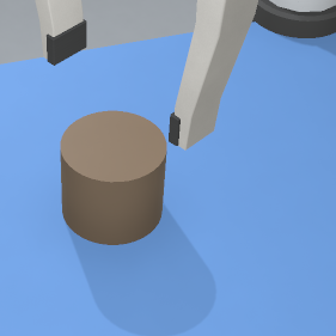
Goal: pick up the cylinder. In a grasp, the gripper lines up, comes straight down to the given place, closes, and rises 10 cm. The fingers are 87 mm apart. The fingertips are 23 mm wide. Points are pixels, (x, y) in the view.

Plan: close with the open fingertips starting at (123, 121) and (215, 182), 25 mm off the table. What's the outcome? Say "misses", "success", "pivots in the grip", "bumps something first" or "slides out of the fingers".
misses
